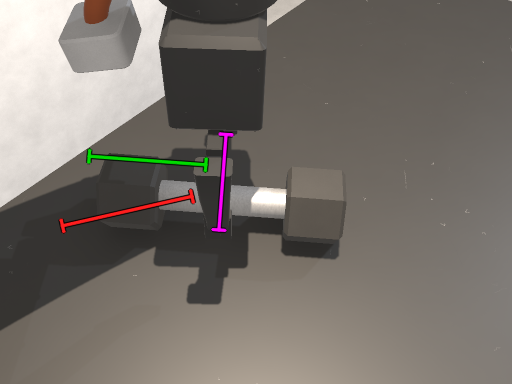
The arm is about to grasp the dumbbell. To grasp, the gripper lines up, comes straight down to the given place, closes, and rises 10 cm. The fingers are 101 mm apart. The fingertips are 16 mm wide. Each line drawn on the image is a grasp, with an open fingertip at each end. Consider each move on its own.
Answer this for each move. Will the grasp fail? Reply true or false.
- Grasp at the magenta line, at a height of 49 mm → true
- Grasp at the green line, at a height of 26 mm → true
